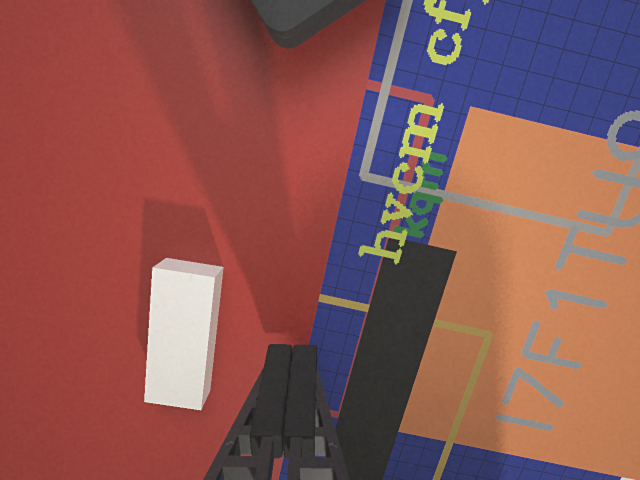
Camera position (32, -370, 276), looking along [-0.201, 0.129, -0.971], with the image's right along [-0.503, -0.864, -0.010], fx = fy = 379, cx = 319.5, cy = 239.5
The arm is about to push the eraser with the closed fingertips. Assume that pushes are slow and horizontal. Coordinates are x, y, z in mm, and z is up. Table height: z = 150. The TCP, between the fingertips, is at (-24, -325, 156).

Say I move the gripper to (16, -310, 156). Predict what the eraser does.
It slides, and turns counterclockwise by about 30° (seen from above).

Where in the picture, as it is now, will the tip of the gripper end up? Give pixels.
(194, 283)

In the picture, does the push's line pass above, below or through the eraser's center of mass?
Above it
